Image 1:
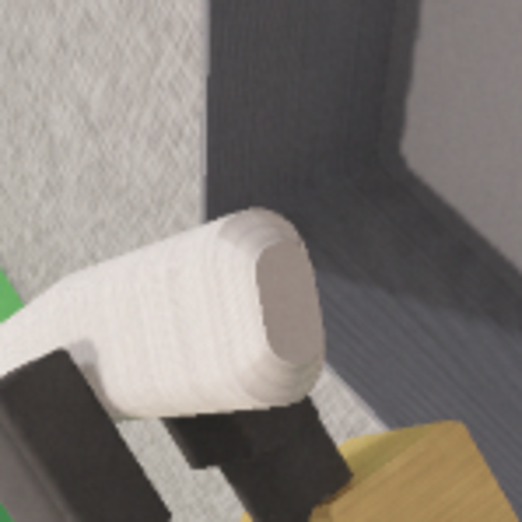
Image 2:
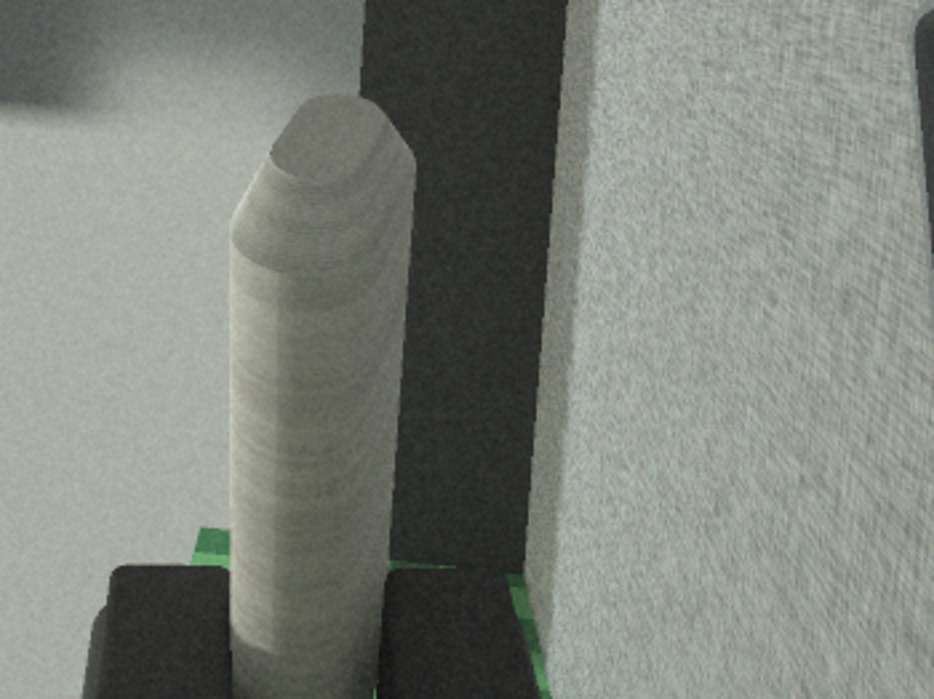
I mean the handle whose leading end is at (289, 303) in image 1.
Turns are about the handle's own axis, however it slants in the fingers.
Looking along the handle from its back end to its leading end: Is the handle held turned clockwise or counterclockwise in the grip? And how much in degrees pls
counterclockwise, 21°
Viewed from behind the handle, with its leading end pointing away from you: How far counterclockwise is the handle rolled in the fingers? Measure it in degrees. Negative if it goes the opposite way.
+21
